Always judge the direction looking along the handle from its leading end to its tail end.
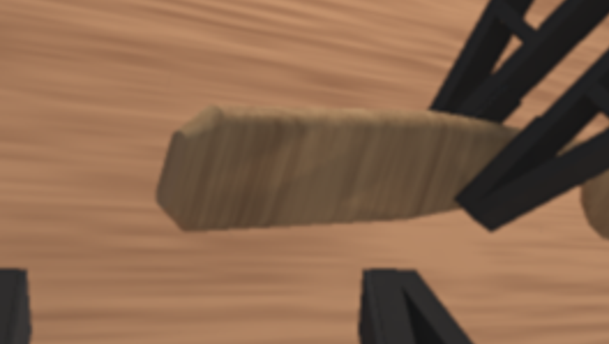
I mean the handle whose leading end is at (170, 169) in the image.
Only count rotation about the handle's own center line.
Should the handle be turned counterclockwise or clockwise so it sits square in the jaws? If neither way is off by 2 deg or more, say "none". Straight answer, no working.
clockwise
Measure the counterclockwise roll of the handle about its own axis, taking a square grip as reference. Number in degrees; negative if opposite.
14.9
